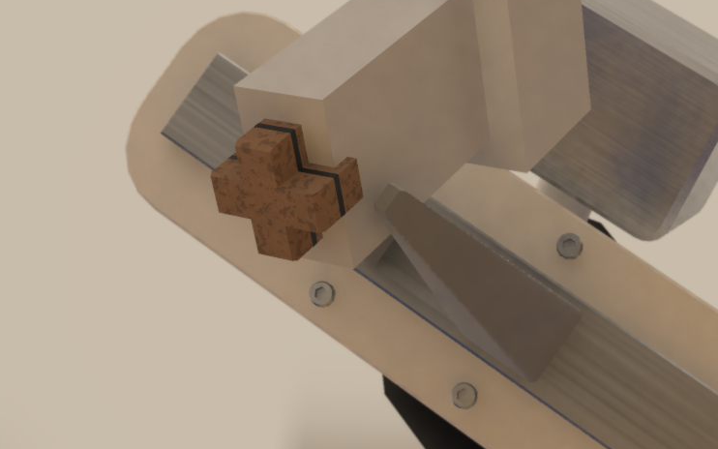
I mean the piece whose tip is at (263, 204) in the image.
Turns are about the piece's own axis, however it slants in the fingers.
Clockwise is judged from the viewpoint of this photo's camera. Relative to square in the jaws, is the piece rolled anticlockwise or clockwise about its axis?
anticlockwise
